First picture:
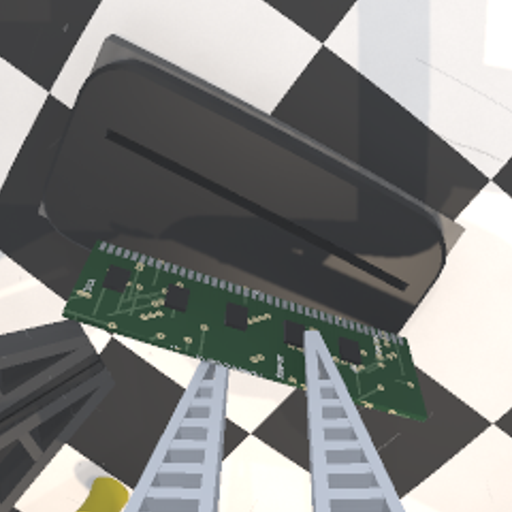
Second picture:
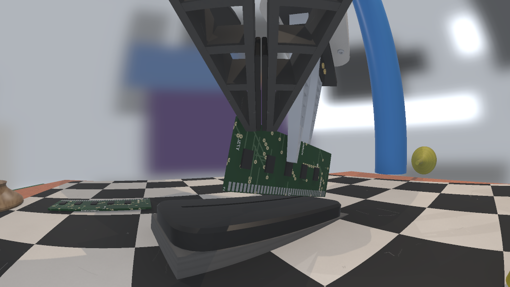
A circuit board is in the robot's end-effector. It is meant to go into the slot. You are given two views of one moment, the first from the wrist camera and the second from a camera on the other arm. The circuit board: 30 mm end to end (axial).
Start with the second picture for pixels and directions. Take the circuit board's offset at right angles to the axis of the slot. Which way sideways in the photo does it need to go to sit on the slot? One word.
left
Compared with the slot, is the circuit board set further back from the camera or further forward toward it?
Further forward
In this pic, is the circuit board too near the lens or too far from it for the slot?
Too near
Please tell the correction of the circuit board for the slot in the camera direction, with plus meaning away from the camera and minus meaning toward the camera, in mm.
+7.0 mm
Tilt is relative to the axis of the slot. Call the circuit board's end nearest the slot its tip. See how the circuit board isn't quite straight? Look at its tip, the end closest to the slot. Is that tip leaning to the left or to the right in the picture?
Left
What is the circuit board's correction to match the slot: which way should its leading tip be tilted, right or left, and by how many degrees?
Right, 7 degrees
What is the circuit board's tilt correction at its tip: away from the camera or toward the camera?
The tip needs 4° away from the camera.
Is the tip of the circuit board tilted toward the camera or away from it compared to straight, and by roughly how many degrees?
Toward the camera, 4°
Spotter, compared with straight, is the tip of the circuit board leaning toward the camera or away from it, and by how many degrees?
Toward the camera, 4°
